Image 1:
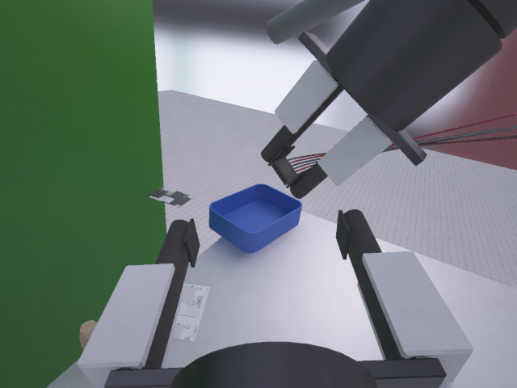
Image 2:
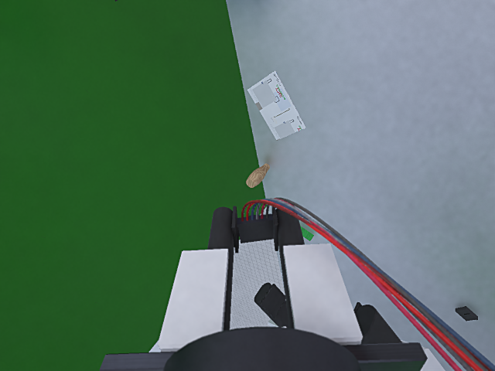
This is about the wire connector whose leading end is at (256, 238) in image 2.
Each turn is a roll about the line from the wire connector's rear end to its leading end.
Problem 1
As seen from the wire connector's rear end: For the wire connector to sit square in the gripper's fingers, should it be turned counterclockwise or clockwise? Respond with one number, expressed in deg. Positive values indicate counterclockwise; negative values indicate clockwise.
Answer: -6
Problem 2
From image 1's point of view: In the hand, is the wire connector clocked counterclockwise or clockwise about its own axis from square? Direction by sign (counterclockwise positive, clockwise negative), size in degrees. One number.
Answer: -6
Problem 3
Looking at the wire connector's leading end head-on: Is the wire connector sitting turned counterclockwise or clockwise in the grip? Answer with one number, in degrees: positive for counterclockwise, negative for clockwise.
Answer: -6
